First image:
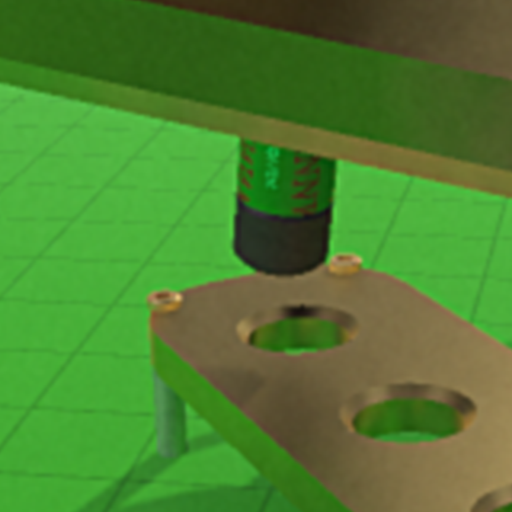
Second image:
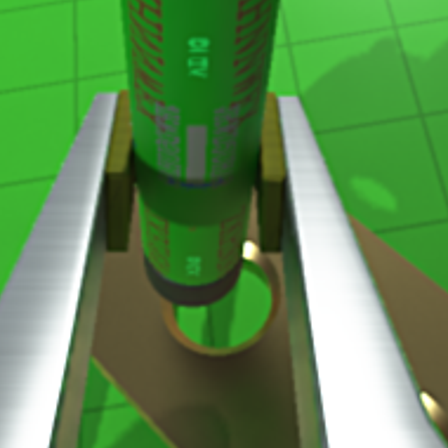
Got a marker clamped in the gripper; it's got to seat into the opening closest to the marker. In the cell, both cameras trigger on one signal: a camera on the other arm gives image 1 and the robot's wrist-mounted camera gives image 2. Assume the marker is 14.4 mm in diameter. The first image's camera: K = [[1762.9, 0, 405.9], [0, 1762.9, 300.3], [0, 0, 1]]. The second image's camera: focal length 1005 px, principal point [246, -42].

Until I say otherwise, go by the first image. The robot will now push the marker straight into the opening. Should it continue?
Not yet. Tilt the marker's back end 6 deg left and 10 deg away from the camera, pivoting on its bottom. Move the marker 2.4 mm right and 0.9 mm towards the camera. Then slide it straight in.

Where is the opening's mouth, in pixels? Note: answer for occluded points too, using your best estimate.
[298, 328]

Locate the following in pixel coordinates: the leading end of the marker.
[280, 255]

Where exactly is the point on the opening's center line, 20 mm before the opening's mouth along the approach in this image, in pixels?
[294, 202]

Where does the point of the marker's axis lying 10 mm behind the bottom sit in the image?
[285, 196]

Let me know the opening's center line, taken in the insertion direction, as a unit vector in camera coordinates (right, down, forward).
[0.01, 0.93, 0.38]

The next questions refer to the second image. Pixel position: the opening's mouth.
[220, 294]

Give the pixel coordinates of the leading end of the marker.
[193, 259]

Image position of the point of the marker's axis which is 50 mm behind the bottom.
[197, 94]

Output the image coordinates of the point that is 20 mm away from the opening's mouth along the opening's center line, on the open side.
[203, 231]

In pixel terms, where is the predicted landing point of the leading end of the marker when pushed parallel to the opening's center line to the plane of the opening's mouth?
[204, 294]

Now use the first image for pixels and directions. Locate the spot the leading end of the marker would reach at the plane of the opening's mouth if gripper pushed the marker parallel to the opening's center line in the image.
[282, 326]
